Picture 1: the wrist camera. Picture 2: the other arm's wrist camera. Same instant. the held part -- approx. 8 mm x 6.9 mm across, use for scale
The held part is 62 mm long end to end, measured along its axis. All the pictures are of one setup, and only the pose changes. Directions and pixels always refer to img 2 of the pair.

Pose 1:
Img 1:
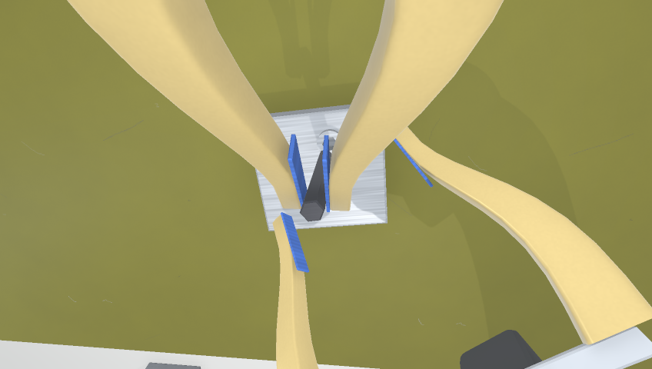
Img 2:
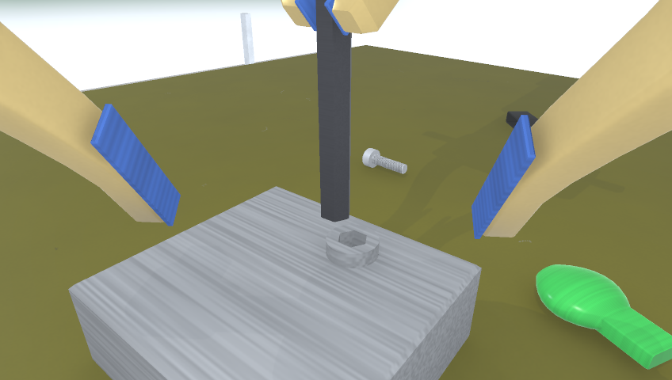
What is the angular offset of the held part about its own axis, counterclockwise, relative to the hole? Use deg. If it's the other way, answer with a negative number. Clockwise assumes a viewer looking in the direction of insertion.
3
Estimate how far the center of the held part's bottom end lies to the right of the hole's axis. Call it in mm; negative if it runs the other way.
-4.4
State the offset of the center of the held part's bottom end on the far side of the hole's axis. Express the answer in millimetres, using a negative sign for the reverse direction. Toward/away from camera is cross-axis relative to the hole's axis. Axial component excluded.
-2.3
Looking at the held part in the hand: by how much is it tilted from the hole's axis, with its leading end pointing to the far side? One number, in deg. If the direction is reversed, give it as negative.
0
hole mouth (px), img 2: [352, 238]

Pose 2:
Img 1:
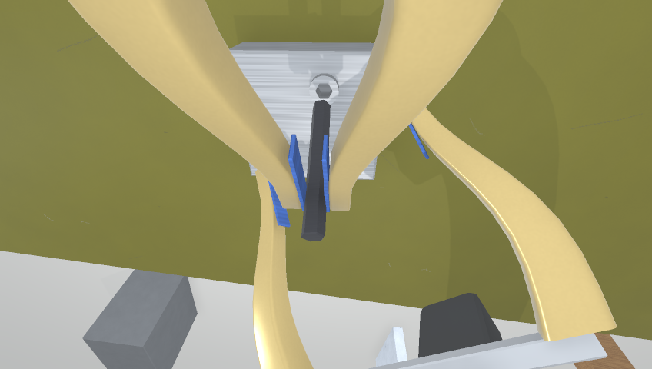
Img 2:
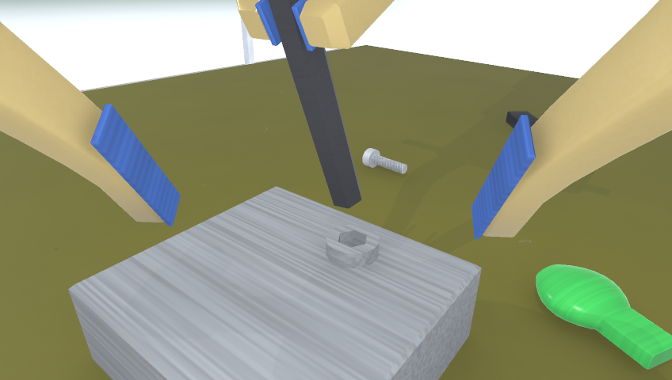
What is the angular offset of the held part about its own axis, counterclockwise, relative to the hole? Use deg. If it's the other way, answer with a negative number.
10
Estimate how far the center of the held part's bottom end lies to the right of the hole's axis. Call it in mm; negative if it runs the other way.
-1.5
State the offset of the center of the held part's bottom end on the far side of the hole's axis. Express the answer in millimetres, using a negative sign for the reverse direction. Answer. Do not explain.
-1.9
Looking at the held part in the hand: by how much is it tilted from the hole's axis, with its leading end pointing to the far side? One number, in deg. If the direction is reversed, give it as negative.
19
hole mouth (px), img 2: [352, 238]

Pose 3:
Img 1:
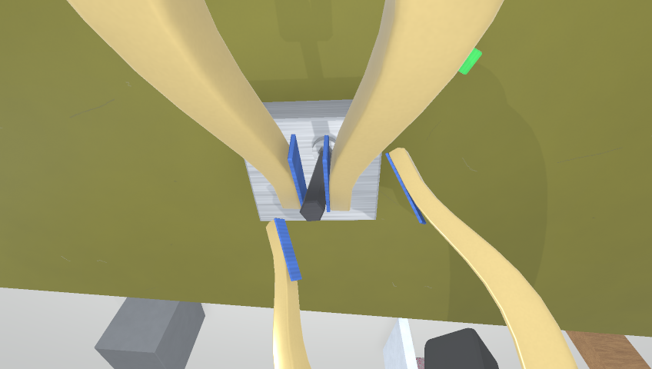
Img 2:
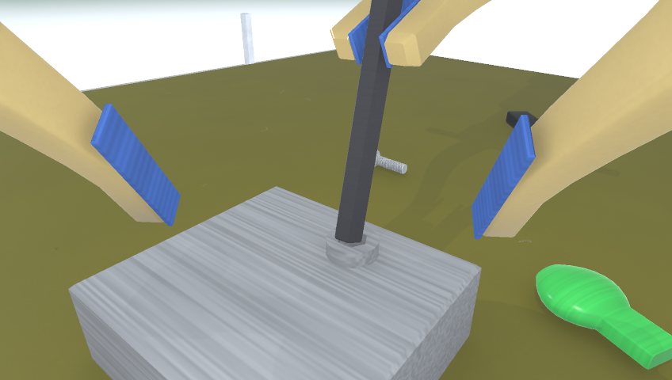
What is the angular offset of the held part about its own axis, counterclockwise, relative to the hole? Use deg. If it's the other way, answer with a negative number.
6
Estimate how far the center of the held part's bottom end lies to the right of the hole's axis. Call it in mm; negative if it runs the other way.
-1.2
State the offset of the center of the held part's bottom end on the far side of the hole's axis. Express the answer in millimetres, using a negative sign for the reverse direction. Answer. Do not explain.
-1.5
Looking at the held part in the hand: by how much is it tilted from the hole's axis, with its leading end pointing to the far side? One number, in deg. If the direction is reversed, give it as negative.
-13
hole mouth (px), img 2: [352, 238]

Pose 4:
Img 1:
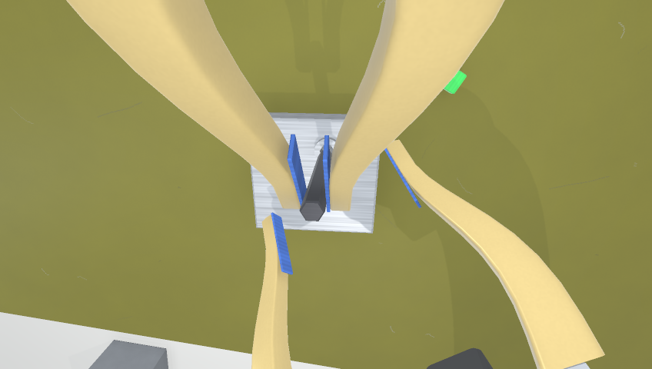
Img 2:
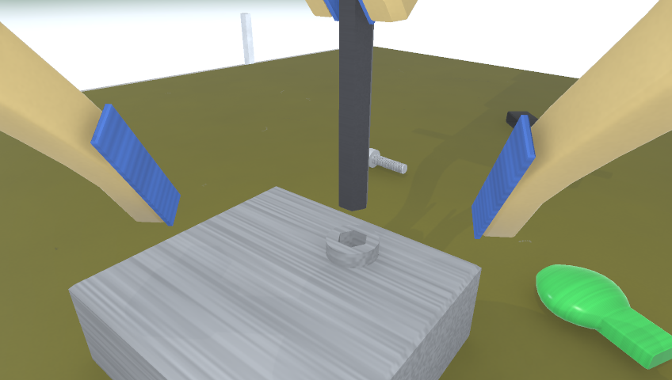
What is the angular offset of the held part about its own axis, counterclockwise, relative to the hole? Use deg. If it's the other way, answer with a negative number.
0
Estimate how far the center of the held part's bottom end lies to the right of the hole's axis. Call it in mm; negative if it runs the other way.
0.0
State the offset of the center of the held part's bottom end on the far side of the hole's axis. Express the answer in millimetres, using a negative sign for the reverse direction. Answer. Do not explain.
0.0
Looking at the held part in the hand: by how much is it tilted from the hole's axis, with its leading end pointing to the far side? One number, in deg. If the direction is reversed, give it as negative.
0
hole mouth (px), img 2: [352, 238]

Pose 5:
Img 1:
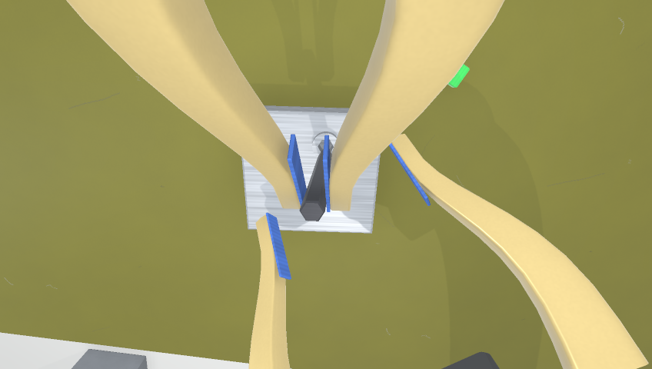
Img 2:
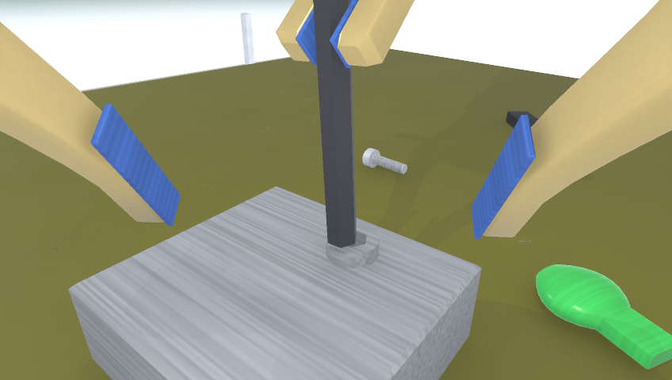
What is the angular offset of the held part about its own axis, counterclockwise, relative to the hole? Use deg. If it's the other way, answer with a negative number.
1
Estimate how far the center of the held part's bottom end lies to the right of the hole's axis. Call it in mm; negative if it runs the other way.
-2.6
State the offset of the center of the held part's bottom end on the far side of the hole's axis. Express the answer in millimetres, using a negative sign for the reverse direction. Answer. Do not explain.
-3.8
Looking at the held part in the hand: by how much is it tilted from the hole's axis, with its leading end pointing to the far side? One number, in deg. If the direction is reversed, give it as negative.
-2
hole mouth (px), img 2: [352, 238]
